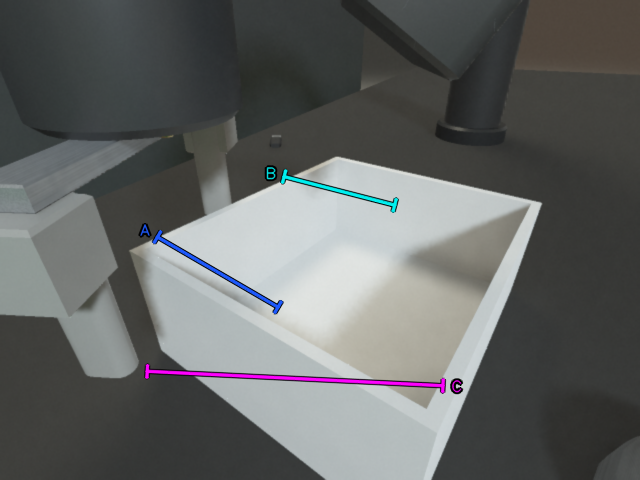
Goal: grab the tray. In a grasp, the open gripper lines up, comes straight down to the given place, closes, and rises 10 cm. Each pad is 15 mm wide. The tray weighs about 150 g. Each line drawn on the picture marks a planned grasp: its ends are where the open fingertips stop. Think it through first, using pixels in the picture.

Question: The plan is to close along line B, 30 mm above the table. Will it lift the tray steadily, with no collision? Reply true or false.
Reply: Open fingertips: (284, 176) and (394, 205)
Way in: a finger hits the tray at (397, 172).
Answer: false
